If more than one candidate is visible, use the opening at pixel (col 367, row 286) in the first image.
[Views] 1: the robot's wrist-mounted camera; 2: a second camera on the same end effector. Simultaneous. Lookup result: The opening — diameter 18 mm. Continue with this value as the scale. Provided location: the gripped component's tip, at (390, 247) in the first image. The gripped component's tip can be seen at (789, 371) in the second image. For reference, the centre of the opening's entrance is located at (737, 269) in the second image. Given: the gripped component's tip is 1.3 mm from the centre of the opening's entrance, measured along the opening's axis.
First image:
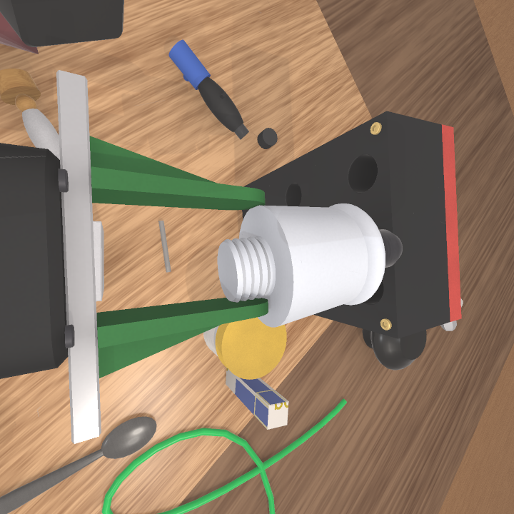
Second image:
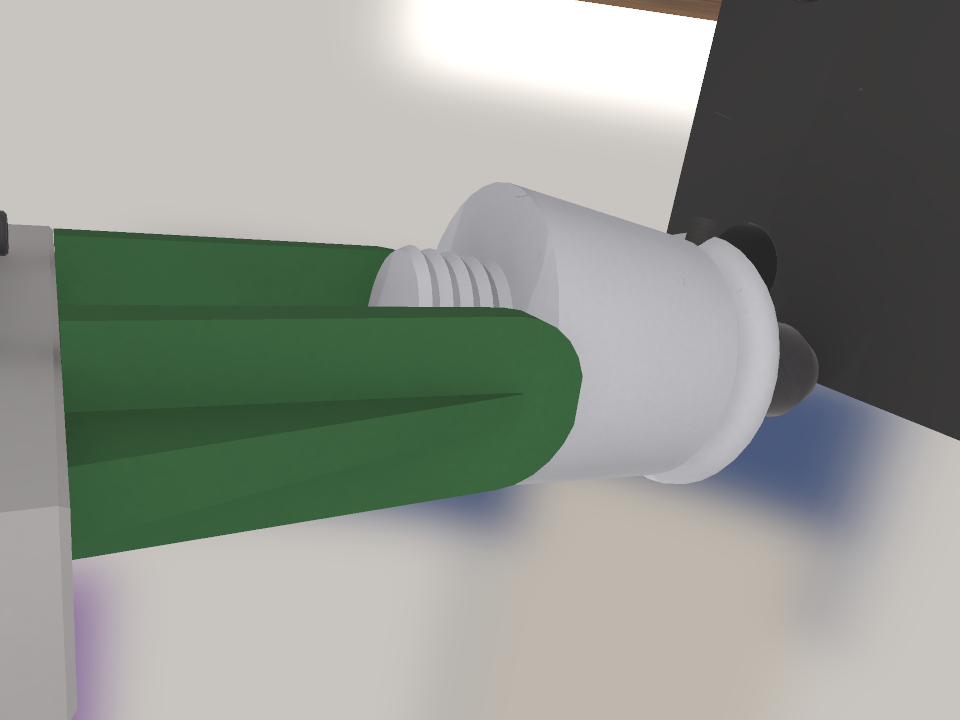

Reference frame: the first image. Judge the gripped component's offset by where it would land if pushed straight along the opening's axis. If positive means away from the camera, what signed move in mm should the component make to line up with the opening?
+18 mm

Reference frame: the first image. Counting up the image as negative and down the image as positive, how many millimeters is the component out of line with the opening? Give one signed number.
-17 mm

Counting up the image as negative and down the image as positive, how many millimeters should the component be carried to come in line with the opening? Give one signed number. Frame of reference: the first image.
+17 mm

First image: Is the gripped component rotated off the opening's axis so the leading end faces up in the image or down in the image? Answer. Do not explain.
up

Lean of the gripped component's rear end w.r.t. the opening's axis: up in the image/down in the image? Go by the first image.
down

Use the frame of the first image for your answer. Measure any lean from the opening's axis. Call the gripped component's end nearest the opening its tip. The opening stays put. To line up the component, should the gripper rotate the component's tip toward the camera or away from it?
Rotate the tip 3° away from the camera.

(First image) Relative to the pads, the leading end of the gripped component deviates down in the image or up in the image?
up
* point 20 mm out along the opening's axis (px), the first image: (337, 291)
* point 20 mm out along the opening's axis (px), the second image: (662, 260)
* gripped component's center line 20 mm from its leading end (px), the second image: (708, 362)
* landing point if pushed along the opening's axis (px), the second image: (794, 371)
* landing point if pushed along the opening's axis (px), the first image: (392, 247)
